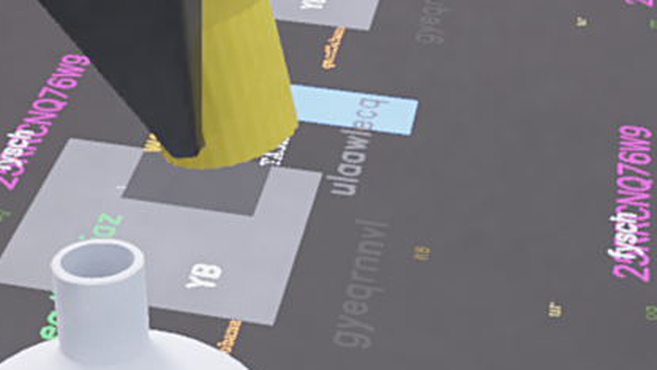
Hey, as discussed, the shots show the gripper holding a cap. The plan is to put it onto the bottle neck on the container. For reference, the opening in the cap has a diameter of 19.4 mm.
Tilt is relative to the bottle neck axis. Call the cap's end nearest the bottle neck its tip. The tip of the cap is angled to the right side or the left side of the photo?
It is angled to the right side.
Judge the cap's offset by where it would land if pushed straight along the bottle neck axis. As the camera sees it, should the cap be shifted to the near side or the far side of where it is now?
the far side
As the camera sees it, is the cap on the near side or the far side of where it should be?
the near side
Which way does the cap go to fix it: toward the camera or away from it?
Away from the camera, 10.8 mm.
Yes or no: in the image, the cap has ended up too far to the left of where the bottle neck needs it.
No
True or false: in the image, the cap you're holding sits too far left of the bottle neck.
False
